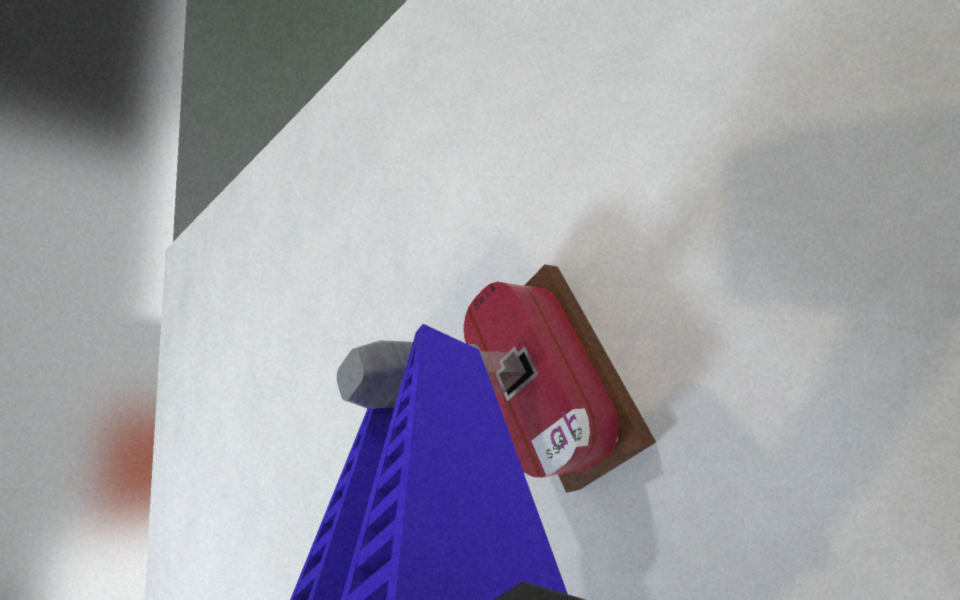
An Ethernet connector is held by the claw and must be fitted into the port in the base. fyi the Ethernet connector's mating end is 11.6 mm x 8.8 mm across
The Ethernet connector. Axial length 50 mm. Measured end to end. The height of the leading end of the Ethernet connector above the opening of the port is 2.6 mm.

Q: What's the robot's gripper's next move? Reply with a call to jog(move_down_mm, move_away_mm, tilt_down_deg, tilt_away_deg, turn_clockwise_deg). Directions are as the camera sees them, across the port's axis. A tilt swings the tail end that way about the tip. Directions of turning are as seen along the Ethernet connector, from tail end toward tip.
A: jog(0.0, 0.0, 0, 0, 2)
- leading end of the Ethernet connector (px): (509, 373)
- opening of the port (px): (516, 373)
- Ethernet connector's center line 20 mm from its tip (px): (454, 374)
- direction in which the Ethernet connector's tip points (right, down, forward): [0.75, 0.09, 0.65]
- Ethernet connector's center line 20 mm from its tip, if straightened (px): (454, 374)
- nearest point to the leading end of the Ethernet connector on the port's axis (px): (509, 373)
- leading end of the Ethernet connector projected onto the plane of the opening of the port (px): (516, 373)
